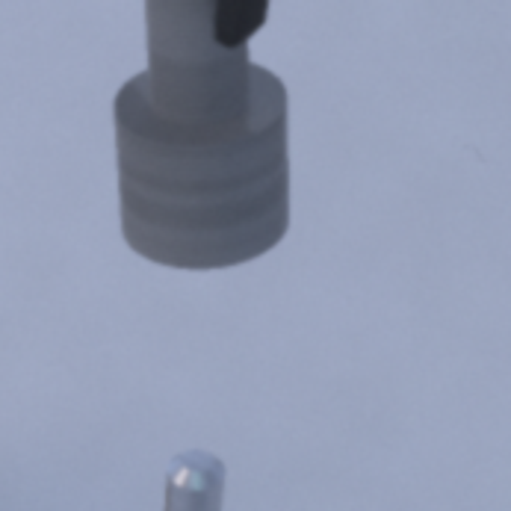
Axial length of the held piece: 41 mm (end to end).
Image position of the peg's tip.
x=197, y=460

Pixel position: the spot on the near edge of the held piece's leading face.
x=200, y=271

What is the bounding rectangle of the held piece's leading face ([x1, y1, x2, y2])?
[121, 180, 289, 271]

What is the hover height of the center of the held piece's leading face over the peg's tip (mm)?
26.6 mm

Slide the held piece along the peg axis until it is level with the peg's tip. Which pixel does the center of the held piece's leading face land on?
x=188, y=448

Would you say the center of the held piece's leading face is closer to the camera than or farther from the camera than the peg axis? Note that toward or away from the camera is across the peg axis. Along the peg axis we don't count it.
farther

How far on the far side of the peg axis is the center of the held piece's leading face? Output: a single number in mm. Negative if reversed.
1.6

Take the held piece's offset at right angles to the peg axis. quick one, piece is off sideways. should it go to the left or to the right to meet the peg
to the right

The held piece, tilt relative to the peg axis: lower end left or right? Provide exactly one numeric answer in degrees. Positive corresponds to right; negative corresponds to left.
6

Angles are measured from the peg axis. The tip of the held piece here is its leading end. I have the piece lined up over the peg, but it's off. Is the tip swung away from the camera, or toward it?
Toward the camera.

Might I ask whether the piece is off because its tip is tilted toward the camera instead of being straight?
Yes
